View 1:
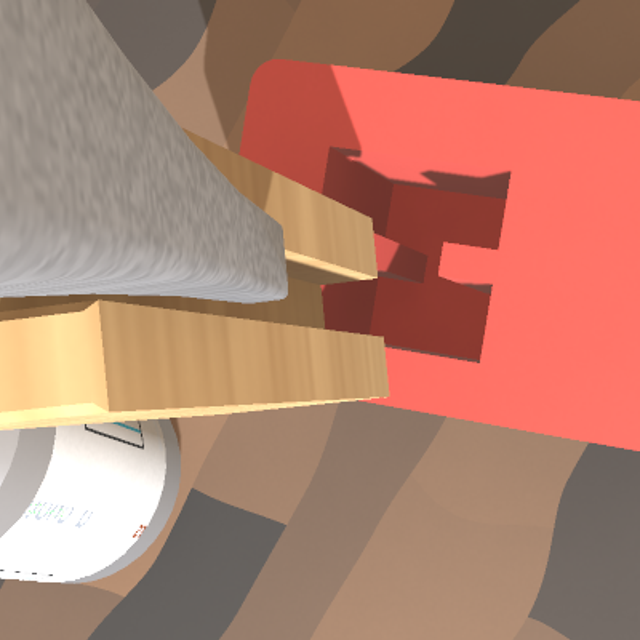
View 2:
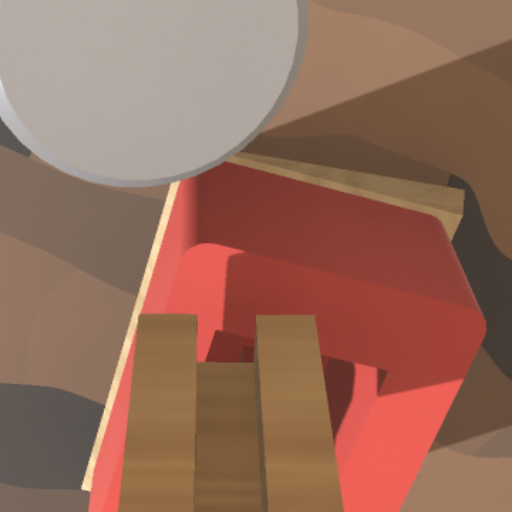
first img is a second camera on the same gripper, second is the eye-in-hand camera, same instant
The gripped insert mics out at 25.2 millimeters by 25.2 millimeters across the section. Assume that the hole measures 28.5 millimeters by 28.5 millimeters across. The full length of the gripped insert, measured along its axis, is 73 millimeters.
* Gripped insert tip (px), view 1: [298, 317]
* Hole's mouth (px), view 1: [403, 253]
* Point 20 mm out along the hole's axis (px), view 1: [355, 234]
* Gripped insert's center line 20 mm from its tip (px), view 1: [237, 308]
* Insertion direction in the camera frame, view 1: [0.19, 0.00, 0.98]
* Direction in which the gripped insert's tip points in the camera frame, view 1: [0.16, 0.00, 0.99]
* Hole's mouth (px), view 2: [275, 420]
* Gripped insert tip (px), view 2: [224, 381]
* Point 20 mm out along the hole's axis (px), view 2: [283, 502]
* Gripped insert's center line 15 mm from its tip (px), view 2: [226, 446]
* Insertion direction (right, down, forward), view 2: [0.00, -0.50, 0.86]
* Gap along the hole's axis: 8.8 mm
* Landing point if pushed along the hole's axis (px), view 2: [223, 349]
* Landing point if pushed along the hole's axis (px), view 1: [321, 321]

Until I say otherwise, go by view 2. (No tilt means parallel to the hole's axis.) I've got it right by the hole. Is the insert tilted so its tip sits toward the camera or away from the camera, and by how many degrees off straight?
Tip toward the camera, 2°

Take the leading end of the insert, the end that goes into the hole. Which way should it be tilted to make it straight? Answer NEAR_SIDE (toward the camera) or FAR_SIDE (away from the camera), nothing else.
FAR_SIDE

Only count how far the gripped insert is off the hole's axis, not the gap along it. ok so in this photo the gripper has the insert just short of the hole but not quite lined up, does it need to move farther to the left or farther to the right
farther to the right

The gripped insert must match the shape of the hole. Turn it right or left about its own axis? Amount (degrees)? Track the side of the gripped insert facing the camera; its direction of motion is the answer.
15 degrees right

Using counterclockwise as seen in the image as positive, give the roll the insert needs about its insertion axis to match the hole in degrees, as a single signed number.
-15

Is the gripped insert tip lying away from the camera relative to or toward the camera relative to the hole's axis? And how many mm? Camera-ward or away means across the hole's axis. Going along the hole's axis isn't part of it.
14.6 mm toward

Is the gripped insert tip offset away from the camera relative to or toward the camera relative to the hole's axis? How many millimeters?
14.6 mm toward
